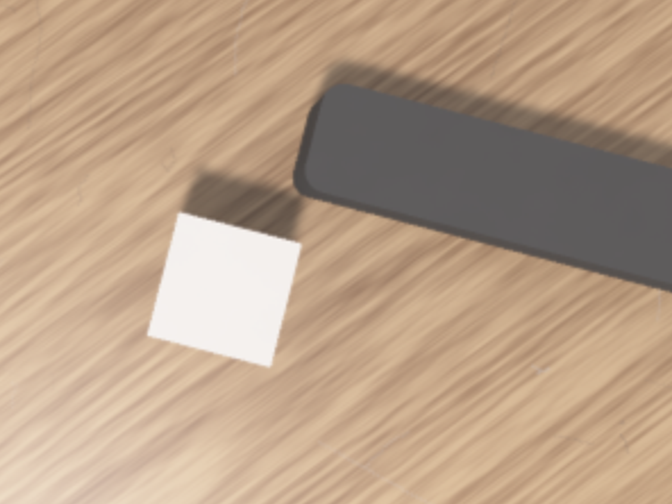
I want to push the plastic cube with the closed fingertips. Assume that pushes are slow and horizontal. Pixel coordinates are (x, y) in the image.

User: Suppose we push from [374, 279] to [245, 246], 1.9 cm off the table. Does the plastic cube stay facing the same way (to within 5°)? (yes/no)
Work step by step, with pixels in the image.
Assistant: In the image, it goes mostly left.
The center of mass is at [221, 286].
The push's line passes above the center of mass.
Pushing left, above the center of mass, turns it counterclockwise.
Answer: no
